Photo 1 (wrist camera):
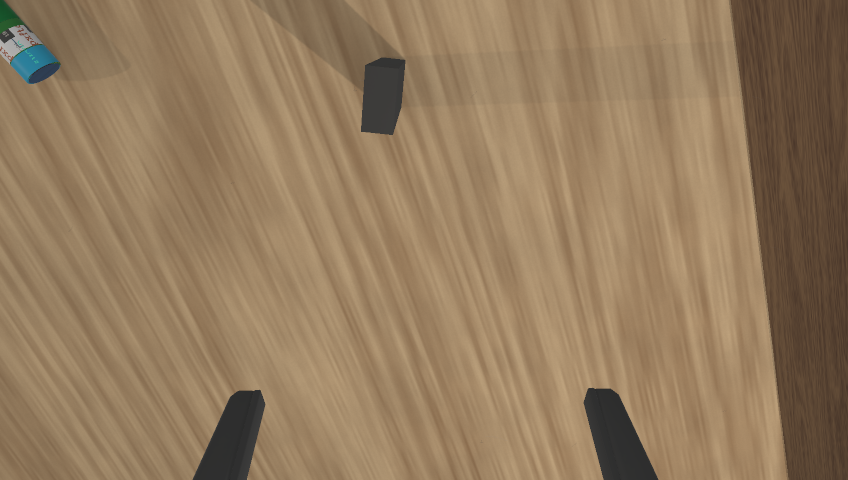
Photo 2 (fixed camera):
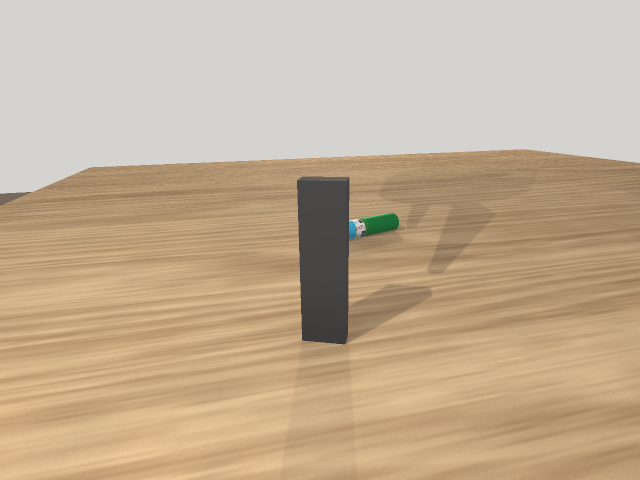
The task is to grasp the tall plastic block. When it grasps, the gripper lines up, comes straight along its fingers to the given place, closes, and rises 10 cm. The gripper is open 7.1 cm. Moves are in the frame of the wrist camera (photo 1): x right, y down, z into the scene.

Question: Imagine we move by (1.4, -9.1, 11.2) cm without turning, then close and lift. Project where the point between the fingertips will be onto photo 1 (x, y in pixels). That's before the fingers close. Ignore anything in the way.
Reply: (457, 106)

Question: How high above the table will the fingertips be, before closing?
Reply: 5.8 cm

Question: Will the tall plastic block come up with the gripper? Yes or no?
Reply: No

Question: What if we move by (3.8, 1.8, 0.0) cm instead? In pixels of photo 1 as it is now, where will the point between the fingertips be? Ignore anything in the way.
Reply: (598, 476)

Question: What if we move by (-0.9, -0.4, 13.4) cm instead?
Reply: (405, 305)

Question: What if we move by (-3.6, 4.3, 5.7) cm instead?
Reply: (313, 478)

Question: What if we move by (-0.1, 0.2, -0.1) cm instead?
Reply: (422, 405)

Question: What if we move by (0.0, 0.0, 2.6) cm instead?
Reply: (424, 367)

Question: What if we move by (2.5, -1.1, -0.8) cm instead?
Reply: (545, 353)

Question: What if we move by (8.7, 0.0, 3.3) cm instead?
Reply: (735, 362)
